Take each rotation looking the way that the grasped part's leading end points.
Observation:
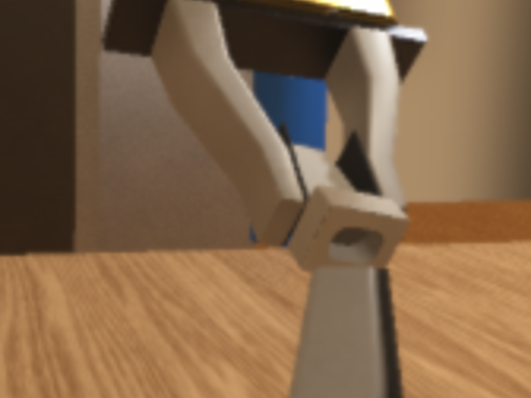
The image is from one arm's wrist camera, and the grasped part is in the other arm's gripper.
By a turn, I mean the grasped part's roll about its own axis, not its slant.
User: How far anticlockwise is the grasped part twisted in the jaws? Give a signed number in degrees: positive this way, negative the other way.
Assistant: +8
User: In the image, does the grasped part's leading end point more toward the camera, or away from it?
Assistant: toward
